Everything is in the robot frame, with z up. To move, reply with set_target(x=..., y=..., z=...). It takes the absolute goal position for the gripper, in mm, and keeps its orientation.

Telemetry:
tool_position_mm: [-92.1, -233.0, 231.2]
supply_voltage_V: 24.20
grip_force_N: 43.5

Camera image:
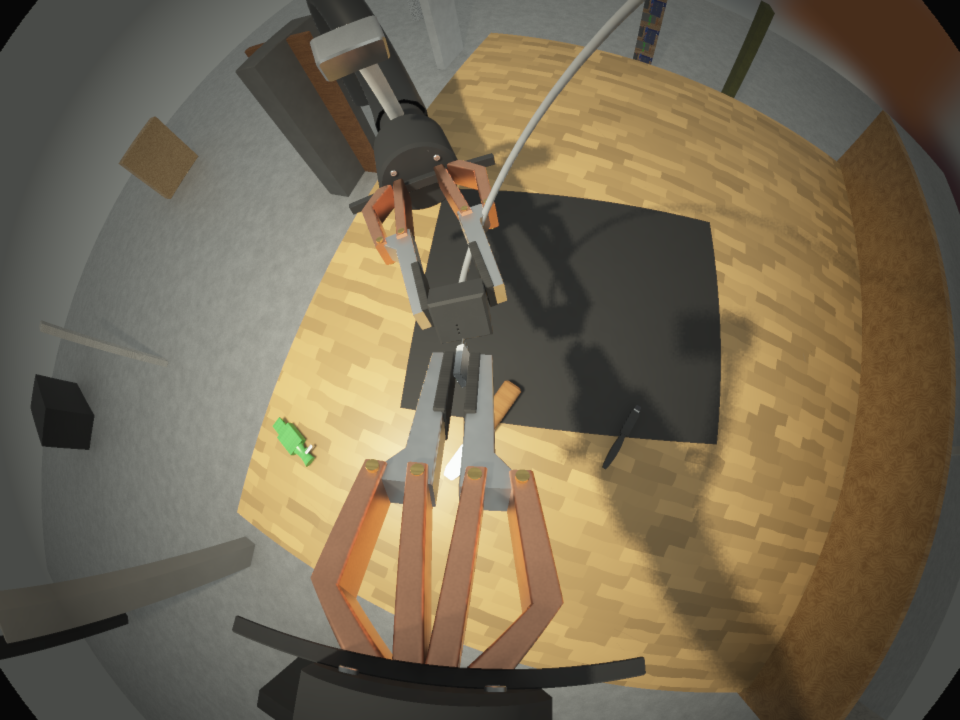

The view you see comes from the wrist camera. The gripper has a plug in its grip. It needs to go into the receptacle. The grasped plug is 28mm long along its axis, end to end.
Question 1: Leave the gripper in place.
set_target(x=-92.1, y=-233.0, z=231.2)
